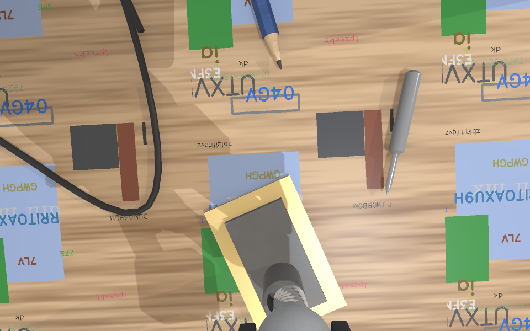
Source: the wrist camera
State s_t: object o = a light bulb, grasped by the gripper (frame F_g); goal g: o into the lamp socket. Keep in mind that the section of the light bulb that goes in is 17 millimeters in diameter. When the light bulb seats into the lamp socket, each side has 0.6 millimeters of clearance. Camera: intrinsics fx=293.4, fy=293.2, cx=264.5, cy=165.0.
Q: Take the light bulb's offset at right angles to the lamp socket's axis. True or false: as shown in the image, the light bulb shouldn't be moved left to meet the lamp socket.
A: False
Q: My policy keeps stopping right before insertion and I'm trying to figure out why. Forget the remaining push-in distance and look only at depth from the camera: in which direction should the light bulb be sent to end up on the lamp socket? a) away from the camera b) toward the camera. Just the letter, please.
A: a
